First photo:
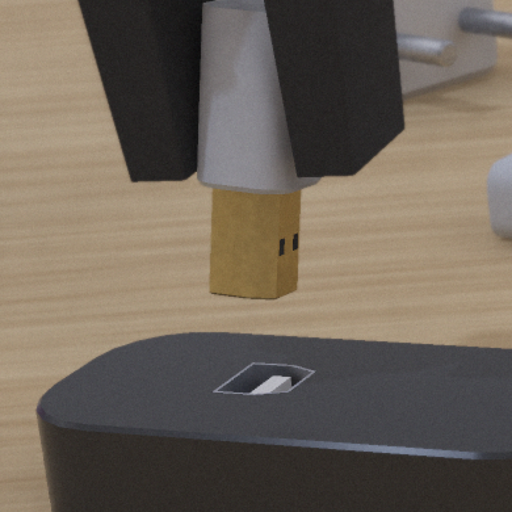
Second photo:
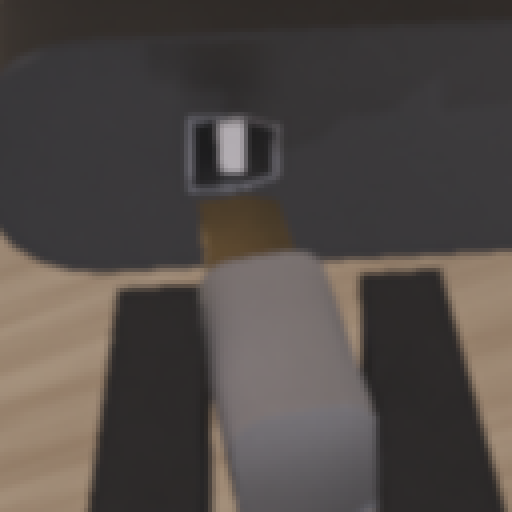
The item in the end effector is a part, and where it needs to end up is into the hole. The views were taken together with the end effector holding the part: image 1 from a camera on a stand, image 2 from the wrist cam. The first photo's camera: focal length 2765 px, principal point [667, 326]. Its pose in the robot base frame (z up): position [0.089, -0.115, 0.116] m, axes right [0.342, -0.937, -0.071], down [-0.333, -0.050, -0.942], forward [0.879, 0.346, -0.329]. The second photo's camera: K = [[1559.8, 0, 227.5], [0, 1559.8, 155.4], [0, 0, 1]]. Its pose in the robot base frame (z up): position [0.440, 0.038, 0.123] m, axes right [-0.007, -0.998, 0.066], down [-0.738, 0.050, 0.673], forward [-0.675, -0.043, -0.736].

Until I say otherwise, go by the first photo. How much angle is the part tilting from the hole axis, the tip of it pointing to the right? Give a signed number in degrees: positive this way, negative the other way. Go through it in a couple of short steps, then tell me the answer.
Tip at [255, 291]
20 mm back along its center line: [262, 109]
If it were straight, that would be at [233, 114]
The difference has a component of 29.4 px to the right
At about 9.45 px/mm, that's 29.4 / 9.45 = 3.1 mm
Its back end leans asin(3.1 / 20) = 9° that way, so its tip points to the left
So: -9
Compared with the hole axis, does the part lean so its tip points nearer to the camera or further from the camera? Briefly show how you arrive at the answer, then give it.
If it were straight, the part would be seen about 72° from end-on
It's seen about 78° from end-on
Its back end leans 78 - 72 = 6° further from the camera, so its tip points nearer to the camera
So: nearer
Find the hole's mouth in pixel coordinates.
[267, 379]
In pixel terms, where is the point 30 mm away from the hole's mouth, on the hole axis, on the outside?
[234, 116]
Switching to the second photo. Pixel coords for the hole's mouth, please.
[233, 153]
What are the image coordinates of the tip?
[241, 229]
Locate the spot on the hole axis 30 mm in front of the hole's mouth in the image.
[258, 399]
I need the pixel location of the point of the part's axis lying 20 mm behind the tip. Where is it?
[280, 374]
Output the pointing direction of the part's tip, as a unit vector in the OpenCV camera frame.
[-0.15, -0.54, 0.83]
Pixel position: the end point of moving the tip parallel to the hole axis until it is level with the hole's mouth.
[233, 154]
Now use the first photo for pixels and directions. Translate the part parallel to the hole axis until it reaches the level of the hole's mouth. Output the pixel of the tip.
[267, 380]
